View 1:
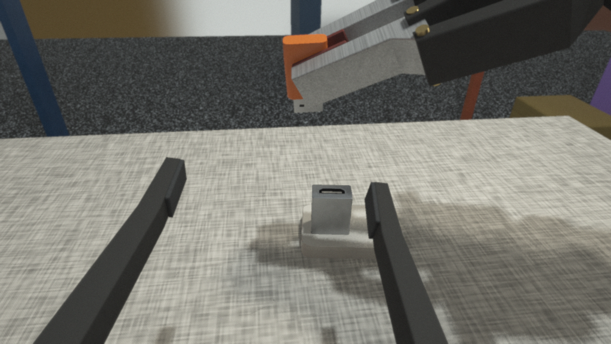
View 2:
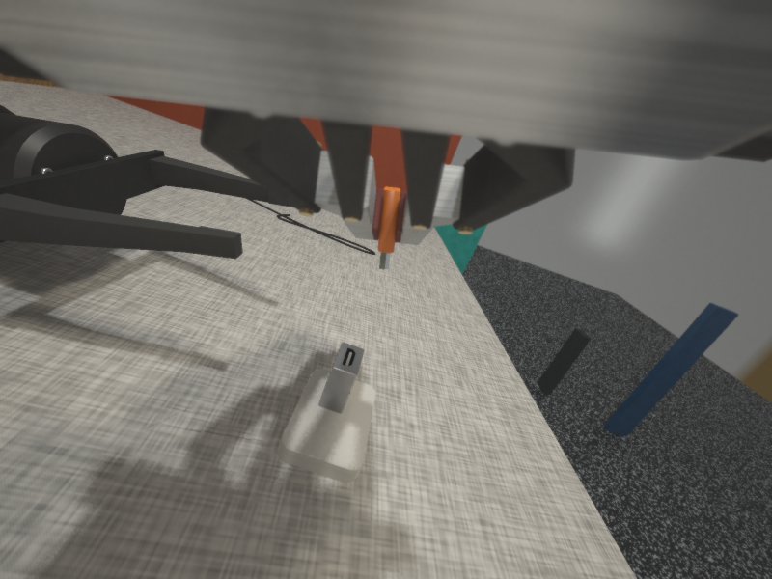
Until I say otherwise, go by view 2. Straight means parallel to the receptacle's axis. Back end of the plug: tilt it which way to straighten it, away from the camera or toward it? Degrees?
Toward the camera, 3°

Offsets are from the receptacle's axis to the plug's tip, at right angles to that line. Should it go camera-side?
Yes.

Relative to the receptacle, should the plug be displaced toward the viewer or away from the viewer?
Toward the viewer

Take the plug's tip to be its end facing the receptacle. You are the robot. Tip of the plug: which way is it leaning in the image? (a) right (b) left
a
